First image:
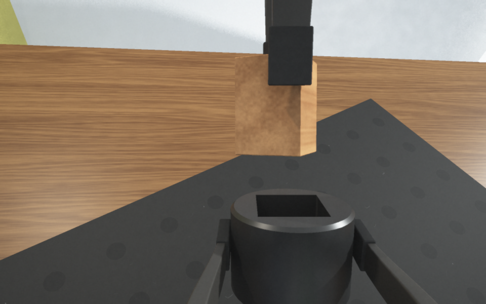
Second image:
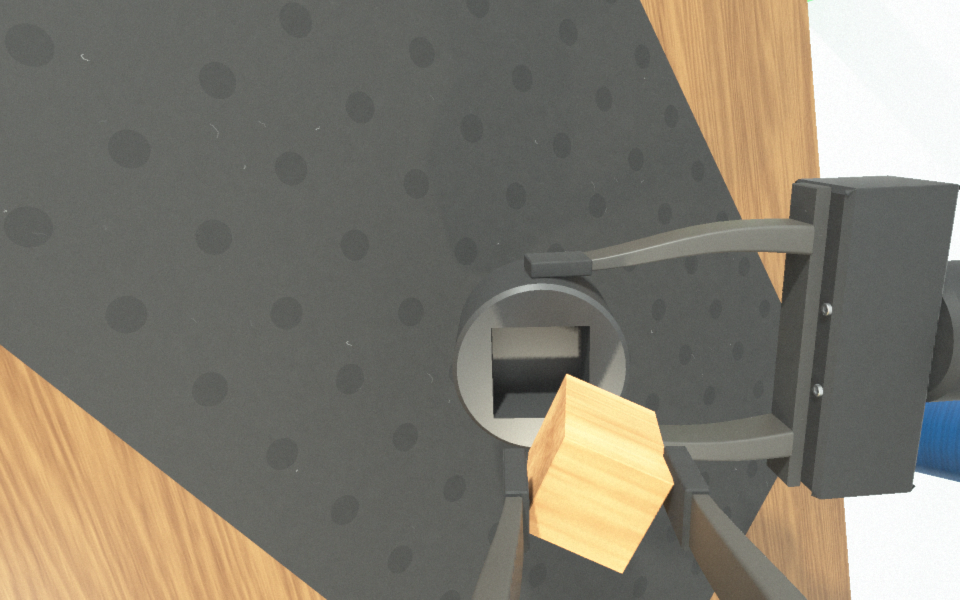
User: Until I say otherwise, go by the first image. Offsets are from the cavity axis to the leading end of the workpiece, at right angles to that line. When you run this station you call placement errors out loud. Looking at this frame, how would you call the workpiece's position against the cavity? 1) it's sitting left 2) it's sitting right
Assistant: 1
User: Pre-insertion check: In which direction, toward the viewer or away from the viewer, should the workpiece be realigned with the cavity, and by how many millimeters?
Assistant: Away from the viewer, 16 mm
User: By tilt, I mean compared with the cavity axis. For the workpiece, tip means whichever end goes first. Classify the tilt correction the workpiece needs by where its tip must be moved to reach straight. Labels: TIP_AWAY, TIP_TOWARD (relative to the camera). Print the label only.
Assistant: TIP_AWAY
